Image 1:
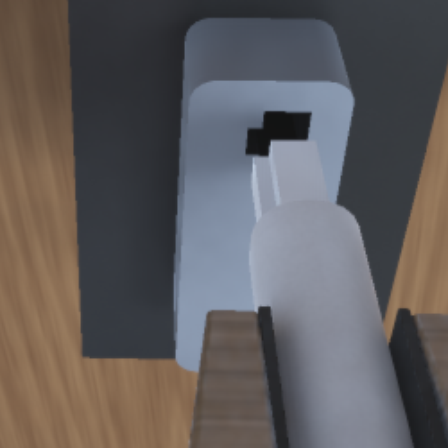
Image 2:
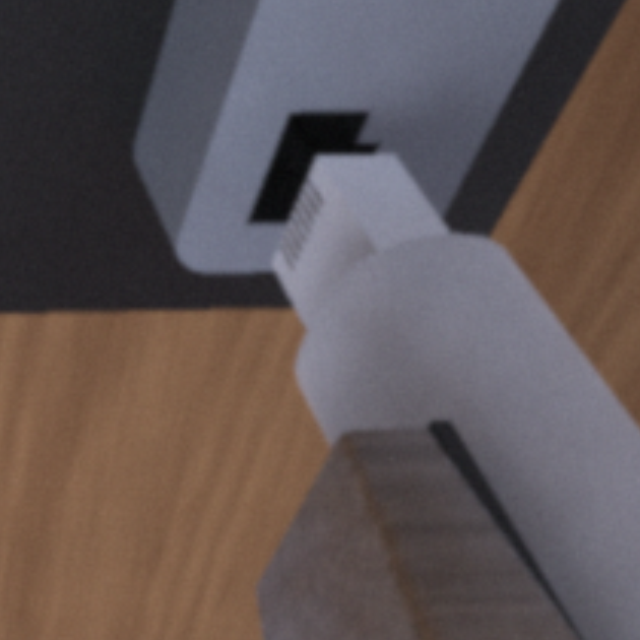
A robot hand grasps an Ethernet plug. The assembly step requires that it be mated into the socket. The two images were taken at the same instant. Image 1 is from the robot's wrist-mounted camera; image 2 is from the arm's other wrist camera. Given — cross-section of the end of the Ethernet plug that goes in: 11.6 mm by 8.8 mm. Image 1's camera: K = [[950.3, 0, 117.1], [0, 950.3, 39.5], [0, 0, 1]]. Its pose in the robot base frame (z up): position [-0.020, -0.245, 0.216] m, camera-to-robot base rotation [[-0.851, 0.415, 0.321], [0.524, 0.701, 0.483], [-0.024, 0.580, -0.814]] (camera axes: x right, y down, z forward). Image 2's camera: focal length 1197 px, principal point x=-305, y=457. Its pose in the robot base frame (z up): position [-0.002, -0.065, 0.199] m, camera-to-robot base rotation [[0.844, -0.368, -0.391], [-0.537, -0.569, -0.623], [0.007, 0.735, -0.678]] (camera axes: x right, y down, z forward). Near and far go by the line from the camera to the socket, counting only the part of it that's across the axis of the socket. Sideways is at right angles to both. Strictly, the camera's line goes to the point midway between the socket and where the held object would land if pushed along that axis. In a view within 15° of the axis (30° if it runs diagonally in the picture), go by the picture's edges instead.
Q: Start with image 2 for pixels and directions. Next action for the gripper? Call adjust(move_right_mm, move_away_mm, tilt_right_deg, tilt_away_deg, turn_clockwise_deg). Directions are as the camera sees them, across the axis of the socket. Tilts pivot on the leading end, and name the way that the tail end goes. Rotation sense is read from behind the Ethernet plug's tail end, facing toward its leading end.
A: adjust(0.1, 0.0, 0, 0, 0)
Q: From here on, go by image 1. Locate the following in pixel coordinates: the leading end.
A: x=289, y=168
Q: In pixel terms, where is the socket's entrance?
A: x=284, y=141
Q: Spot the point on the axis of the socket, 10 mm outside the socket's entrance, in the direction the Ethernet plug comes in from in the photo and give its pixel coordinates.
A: x=292, y=187
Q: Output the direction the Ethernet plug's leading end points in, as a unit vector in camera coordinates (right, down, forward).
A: [0.02, -0.58, 0.82]
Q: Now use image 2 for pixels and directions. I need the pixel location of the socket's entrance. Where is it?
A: x=306, y=170
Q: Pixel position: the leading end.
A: x=329, y=209
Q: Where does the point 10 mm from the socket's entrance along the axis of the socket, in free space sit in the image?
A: x=346, y=235
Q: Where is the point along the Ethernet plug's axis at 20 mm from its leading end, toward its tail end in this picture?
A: x=423, y=362
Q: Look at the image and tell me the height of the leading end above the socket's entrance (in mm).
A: 6.1
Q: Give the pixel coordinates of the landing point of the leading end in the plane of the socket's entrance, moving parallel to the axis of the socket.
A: x=305, y=170
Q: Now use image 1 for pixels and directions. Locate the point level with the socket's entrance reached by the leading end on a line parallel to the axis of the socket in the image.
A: x=284, y=141
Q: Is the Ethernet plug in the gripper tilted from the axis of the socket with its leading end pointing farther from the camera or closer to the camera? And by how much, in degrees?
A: 0.1° farther
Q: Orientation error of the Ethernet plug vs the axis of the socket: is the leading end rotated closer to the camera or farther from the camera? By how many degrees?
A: 0.1° farther
